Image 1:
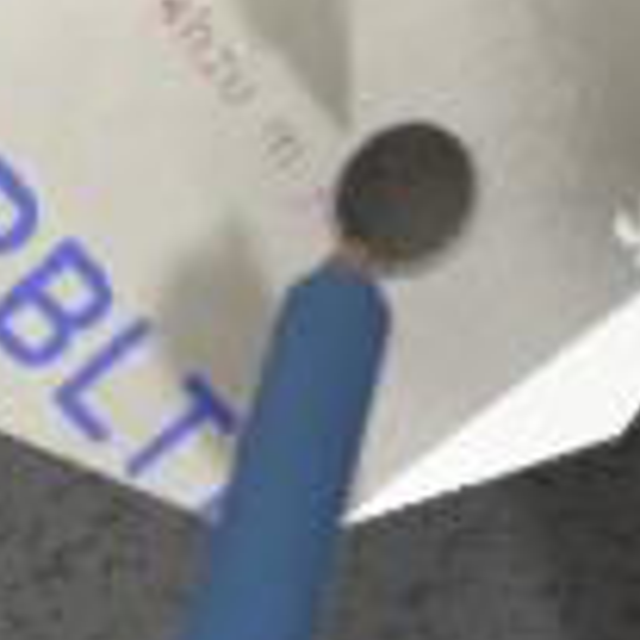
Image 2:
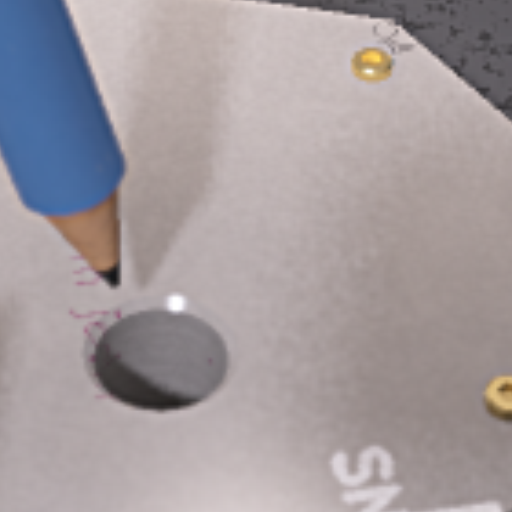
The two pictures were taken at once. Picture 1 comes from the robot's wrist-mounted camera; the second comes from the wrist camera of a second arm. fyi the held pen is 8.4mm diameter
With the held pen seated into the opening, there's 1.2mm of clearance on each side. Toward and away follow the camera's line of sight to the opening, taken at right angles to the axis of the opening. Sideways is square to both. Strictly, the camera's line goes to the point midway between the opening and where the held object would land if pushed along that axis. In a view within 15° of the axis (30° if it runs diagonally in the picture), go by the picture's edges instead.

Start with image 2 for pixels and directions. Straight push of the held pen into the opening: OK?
No. Swing the held pen's rear end 15.4° to the right and 2.5° nearer to the camera, pivoting on its leading end. Shift the held pen 3.6 mm to the right and 2.4 mm nearer to the camera. Then slide it straight in.
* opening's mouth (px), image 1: [406, 200]
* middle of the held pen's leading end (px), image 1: [359, 232]
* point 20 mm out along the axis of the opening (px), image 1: [440, 327]
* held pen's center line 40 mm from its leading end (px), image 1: [265, 574]
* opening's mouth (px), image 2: [161, 351]
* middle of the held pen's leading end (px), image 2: [115, 284]
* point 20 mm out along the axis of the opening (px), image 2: [162, 167]
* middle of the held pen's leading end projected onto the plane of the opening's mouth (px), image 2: [116, 330]
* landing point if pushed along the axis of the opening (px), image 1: [351, 200]
